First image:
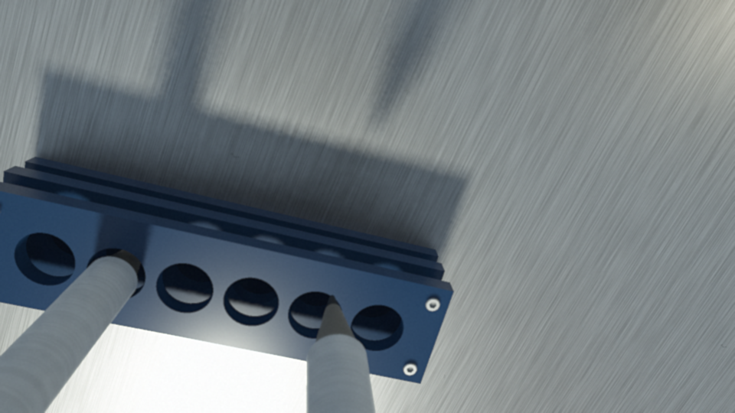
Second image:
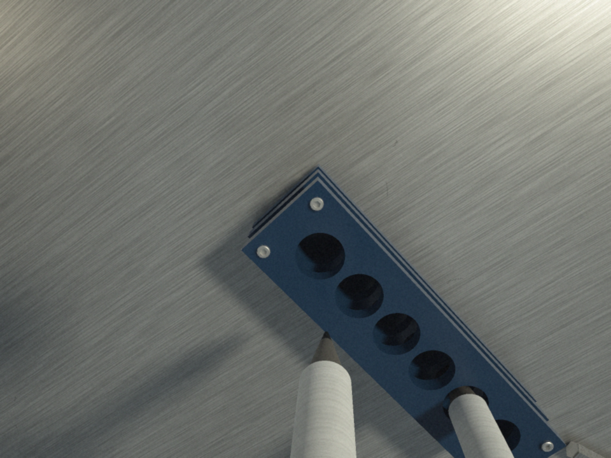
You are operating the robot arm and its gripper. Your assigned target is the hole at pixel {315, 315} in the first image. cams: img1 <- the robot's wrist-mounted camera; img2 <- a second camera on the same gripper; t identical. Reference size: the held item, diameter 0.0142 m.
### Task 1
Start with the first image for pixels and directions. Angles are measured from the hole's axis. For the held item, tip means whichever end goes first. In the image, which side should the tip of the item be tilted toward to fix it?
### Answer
Right
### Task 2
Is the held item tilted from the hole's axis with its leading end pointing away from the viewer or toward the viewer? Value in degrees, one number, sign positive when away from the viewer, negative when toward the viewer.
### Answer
-1
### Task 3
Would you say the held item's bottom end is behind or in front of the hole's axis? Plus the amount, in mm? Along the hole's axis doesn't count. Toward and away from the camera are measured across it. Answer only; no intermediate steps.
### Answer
in front, 13 mm
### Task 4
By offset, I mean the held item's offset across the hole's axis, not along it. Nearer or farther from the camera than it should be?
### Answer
nearer
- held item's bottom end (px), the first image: (332, 297)
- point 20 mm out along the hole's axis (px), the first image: (312, 353)
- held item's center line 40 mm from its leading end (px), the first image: (339, 391)
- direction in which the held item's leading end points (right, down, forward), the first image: [-0.10, -0.35, 0.93]
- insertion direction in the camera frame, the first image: [-0.06, -0.33, 0.94]
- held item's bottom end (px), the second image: (326, 333)
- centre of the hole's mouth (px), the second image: (359, 296)
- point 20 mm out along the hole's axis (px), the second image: (364, 324)
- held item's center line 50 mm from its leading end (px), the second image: (323, 436)
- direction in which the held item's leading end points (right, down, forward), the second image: [0.05, -0.26, 0.96]
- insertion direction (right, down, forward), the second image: [0.03, -0.30, 0.95]
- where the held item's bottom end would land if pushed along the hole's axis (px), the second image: (326, 316)
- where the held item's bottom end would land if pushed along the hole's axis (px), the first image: (332, 278)
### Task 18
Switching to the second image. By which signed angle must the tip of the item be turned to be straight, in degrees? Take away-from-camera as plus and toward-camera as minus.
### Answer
-2°
